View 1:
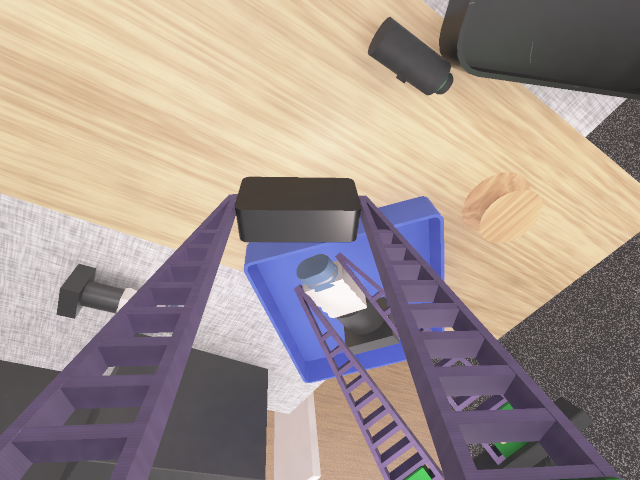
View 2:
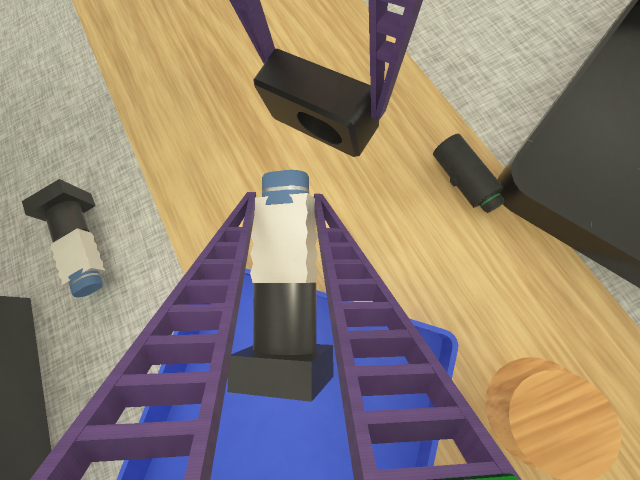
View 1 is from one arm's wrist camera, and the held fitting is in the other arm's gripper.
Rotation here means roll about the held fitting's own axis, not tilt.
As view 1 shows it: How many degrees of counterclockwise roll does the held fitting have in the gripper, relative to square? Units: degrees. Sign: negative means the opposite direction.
-23
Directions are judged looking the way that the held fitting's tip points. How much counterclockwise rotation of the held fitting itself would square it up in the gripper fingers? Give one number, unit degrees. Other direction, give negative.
-23
